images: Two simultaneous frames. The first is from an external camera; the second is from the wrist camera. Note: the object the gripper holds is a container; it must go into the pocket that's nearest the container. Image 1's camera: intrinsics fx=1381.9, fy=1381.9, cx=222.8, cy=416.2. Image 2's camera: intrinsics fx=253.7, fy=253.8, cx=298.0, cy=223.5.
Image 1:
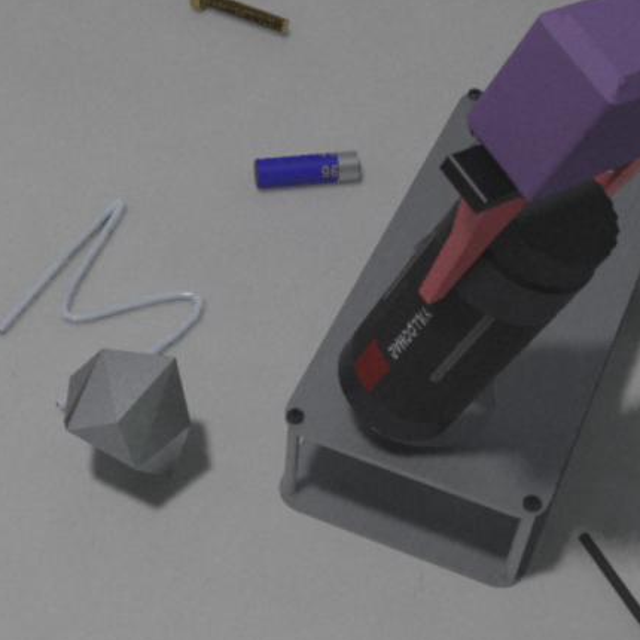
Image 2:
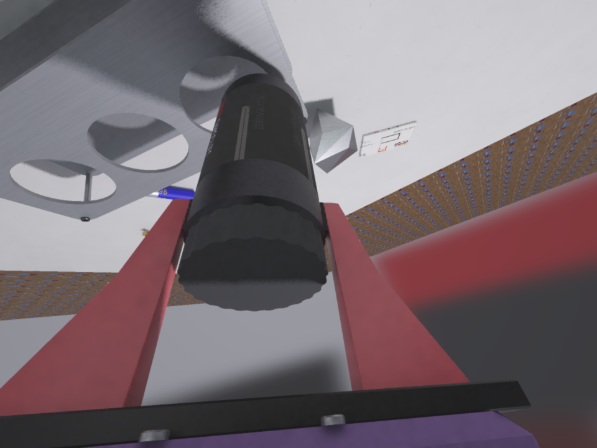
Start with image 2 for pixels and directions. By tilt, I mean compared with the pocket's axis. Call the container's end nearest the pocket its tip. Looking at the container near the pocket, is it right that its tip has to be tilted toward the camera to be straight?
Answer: Yes
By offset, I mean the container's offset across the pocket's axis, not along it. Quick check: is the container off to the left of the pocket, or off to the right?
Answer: It's off to the right.
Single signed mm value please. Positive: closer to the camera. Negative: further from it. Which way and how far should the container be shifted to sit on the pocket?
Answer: 1.0
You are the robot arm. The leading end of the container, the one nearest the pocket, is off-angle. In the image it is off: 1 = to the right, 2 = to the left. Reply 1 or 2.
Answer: 1
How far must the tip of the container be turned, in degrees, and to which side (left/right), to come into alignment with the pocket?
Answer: 9 degrees, left
